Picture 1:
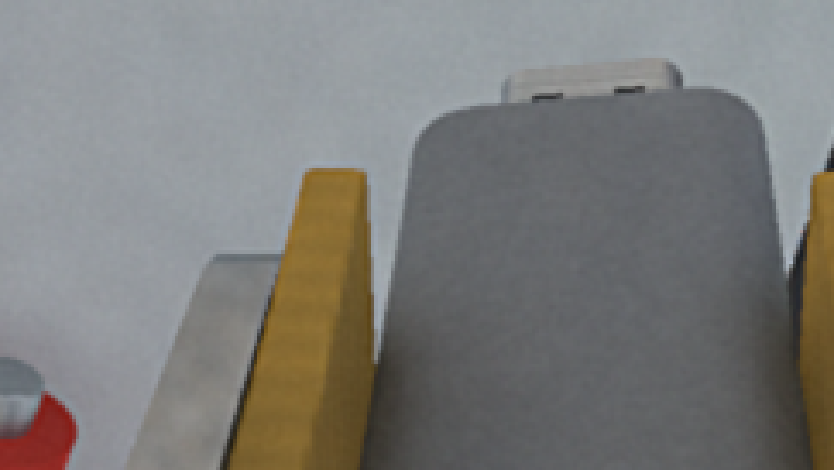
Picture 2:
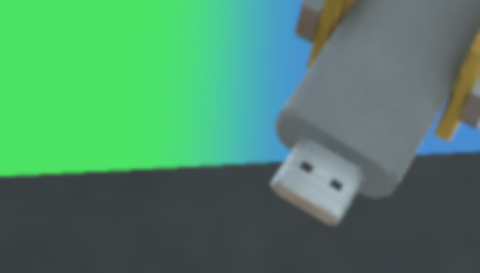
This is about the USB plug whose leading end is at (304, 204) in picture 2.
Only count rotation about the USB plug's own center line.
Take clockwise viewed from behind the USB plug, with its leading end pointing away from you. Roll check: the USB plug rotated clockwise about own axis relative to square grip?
no
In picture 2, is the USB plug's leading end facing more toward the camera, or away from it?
toward
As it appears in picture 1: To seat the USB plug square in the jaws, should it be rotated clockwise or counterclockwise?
clockwise
